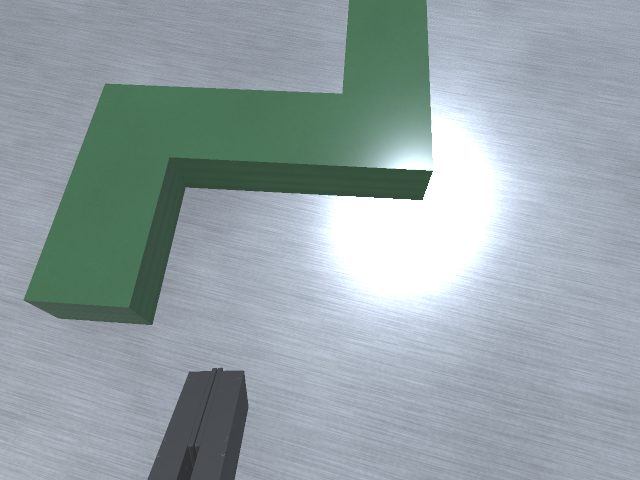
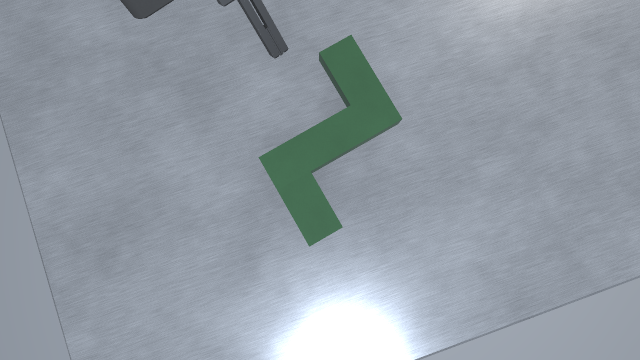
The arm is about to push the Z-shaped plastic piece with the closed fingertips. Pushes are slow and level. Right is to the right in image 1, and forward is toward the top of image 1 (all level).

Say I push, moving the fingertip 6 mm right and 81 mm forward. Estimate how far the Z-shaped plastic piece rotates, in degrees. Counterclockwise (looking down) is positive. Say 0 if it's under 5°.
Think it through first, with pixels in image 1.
The push goes from (220, 385) to (266, 103).
In image 1, it goes mostly up.
The center of mass is at (262, 141). Projected to the push's height, it's at (261, 137).
The push's line passes through the center of mass.
Pushing up, through the center of mass, slides it with almost no turn.
Answer: 0

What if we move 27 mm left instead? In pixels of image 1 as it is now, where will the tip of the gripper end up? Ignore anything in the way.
(100, 385)

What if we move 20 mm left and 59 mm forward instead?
(170, 166)
